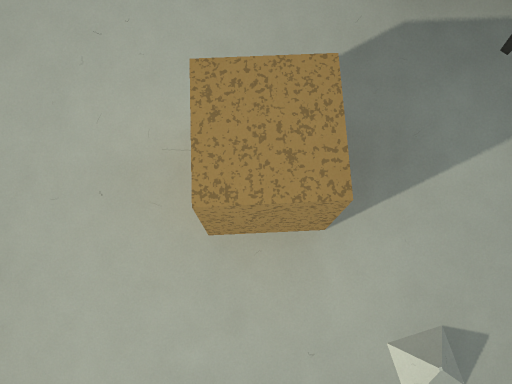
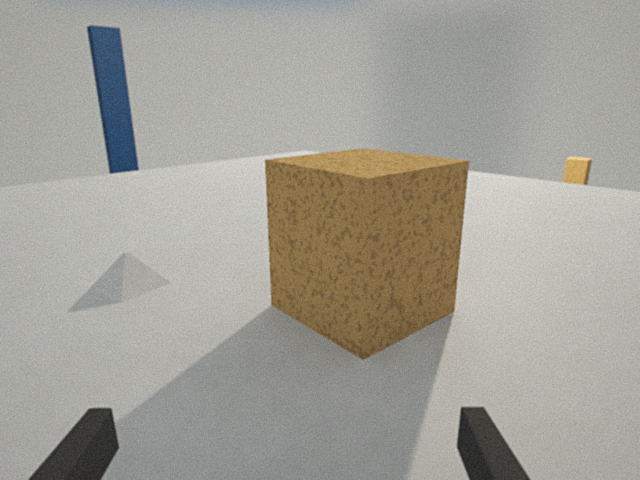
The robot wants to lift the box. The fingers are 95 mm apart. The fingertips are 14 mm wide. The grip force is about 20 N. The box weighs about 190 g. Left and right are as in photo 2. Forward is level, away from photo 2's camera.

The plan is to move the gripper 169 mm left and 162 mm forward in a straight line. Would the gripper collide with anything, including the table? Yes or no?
No
